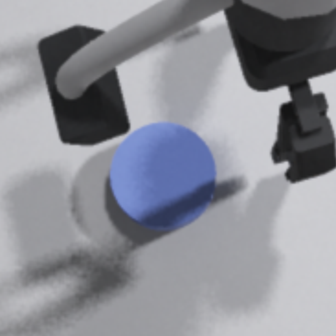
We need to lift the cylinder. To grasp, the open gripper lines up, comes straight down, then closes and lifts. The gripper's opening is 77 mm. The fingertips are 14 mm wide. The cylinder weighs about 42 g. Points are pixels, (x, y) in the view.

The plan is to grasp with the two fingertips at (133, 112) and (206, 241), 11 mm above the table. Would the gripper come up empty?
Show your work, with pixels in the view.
Way in: clear.
The fingers overlap it by 9 mm from their tips.
Width at the pads: 53 mm
Once gripped, the pads press on it head-on.
Weight: about 42 g
Center of mass: (163, 177), 3 mm horizontally from the middle of where it's gripped
The pads can hold that.
Answer: No
